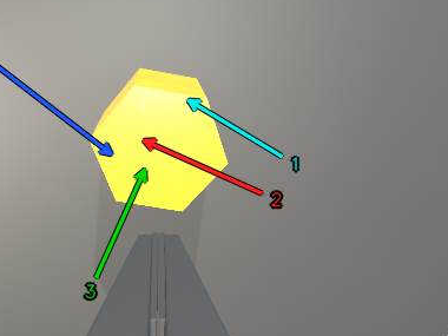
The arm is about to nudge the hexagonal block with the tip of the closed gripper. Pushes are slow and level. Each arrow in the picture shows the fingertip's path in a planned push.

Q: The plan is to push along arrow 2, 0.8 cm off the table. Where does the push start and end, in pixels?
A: From (261, 193) to (144, 140)

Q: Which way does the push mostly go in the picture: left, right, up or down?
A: left

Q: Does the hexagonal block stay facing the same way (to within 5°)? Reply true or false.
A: false
